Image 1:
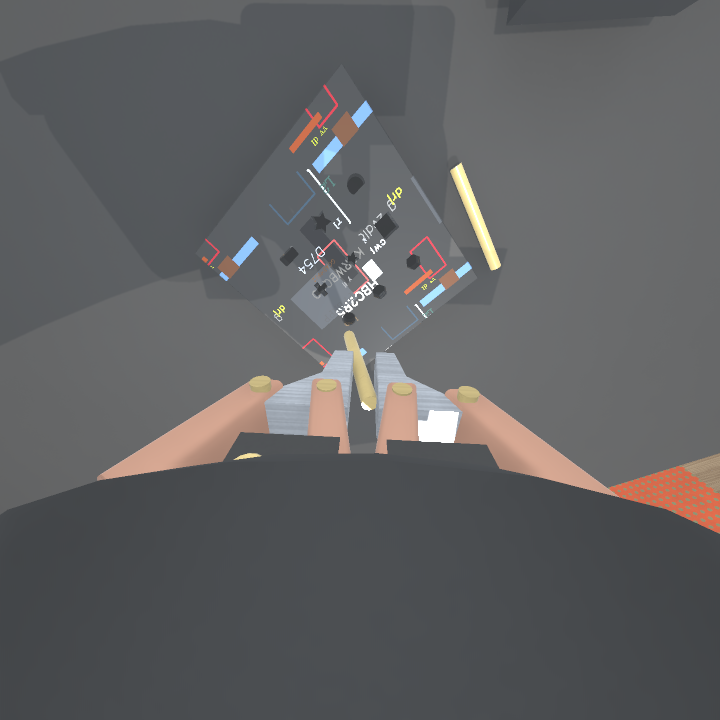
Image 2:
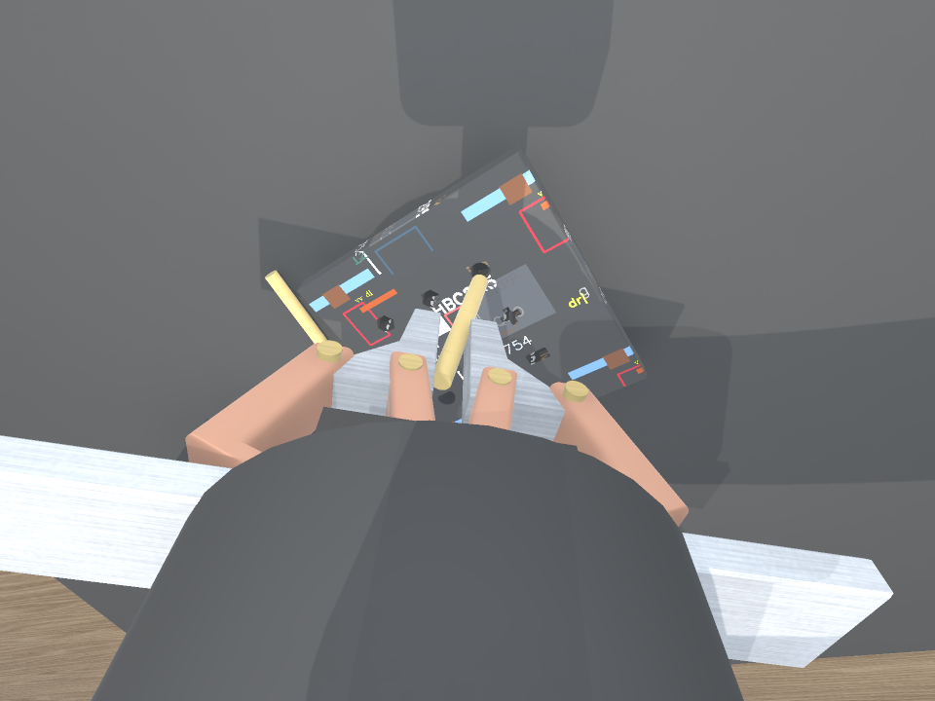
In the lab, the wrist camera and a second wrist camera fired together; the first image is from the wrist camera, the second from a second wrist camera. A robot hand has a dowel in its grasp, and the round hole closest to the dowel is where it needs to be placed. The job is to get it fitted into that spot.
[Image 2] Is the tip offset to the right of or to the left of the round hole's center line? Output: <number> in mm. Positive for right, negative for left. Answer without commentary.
0.2
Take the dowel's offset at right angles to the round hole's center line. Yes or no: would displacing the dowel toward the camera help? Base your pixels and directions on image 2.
No
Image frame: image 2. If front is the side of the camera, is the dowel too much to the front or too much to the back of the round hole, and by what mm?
Too much to the front, 3.1 mm.
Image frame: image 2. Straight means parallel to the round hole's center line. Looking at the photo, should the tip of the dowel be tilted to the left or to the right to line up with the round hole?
To the left.
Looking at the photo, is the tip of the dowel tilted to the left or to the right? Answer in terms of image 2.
To the right.
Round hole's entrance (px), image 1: (349, 318)
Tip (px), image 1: (349, 335)
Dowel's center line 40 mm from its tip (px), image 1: (366, 391)
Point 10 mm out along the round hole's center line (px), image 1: (349, 326)
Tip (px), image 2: (479, 282)
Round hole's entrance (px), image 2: (480, 272)
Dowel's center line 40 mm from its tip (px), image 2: (446, 366)
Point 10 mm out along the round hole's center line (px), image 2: (478, 288)
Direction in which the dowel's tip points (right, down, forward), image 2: [0.21, -0.55, 0.81]
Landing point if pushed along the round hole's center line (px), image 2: (482, 262)
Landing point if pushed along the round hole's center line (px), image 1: (349, 325)
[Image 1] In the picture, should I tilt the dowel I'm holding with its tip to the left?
No
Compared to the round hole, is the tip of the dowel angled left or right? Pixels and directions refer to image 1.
Left.
